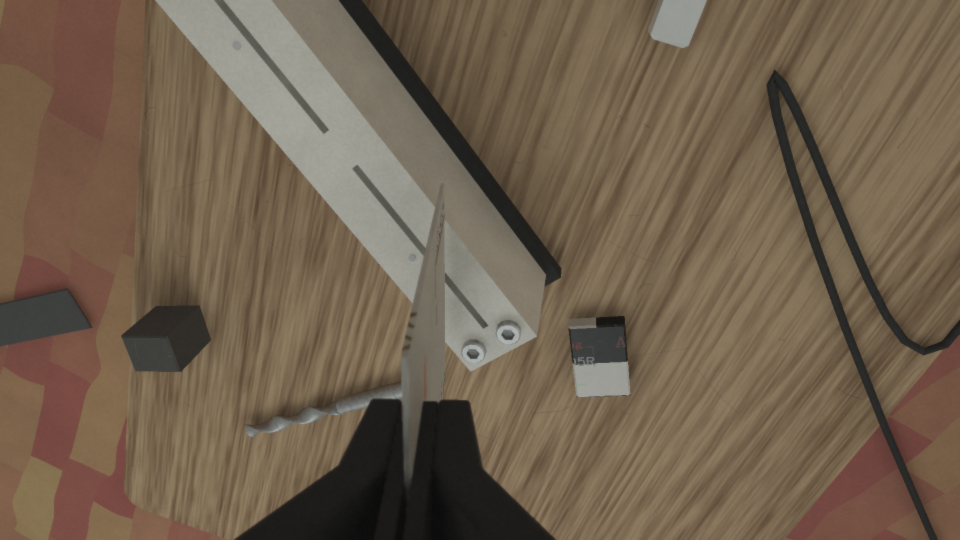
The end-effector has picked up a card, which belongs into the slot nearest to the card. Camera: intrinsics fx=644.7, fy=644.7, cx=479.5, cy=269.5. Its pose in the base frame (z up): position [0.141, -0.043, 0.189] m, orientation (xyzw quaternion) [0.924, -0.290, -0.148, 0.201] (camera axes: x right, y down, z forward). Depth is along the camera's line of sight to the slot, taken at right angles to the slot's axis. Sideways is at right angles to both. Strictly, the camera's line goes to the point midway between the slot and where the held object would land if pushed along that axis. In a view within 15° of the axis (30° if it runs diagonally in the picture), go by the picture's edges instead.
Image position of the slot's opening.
(423, 250)
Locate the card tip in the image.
(443, 285)
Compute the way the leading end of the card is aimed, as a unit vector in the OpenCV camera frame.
[0.00, -0.36, 0.93]
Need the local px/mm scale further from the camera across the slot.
3.3
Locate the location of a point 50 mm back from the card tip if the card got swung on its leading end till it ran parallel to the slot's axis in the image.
(388, 410)
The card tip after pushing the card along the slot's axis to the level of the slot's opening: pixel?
(446, 276)
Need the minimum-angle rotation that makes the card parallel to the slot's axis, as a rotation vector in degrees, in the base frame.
[-1, -11, 0]
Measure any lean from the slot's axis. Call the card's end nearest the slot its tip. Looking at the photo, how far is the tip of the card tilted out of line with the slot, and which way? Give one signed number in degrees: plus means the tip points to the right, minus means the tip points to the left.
-6°
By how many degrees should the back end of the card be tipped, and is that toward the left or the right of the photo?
6°, toward the left.
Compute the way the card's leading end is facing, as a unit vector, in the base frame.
[-0.19, 0.01, -0.98]
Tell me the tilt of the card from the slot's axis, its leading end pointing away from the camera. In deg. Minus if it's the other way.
9
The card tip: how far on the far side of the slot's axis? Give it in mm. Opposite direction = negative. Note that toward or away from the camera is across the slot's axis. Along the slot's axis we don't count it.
4.0
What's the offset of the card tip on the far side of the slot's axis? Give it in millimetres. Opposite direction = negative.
4.0
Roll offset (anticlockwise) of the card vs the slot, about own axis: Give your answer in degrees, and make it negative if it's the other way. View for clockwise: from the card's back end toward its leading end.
-38
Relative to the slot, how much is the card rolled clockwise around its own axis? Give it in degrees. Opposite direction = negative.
38
